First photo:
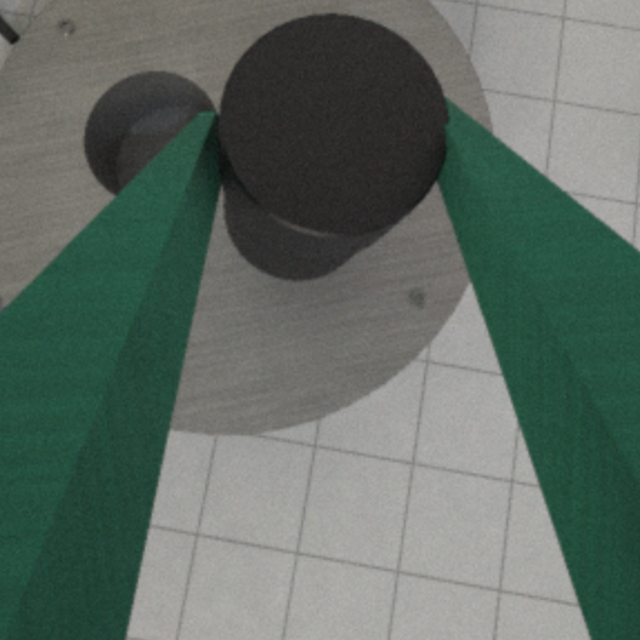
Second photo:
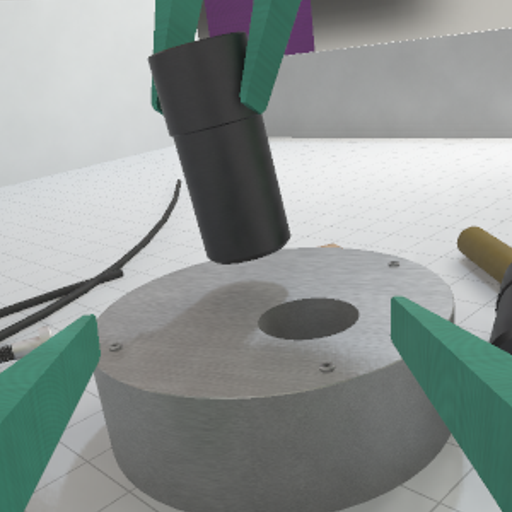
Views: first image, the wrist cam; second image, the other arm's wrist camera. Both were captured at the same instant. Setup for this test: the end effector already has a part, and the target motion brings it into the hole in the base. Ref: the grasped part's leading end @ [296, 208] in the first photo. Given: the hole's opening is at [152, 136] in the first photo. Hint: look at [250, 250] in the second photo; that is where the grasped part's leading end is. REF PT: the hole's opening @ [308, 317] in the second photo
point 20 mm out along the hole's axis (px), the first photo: [134, 115]
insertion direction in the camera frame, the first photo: [0.00, 0.27, 0.96]
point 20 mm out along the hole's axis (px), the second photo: [301, 255]
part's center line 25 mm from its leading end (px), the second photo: [232, 181]
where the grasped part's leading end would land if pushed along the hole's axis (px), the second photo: [254, 284]
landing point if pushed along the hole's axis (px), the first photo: [299, 216]
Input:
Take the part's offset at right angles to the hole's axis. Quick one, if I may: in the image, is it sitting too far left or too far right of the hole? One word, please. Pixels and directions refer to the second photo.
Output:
left
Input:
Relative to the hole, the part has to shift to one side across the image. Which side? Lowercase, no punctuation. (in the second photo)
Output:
right
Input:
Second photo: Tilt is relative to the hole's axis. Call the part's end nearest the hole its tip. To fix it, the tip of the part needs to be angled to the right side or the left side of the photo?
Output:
It needs to be angled to the left side.
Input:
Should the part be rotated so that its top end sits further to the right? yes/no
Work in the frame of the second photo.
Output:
yes
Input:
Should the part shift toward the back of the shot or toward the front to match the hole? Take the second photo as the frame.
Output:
Toward the front
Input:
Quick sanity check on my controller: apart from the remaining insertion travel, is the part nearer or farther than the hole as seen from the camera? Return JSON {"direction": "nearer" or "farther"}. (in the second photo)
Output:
{"direction": "farther"}
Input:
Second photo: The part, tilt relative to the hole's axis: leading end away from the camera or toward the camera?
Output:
toward
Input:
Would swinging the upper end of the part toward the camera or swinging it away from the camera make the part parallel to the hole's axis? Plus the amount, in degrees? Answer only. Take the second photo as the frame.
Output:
toward, 3 deg
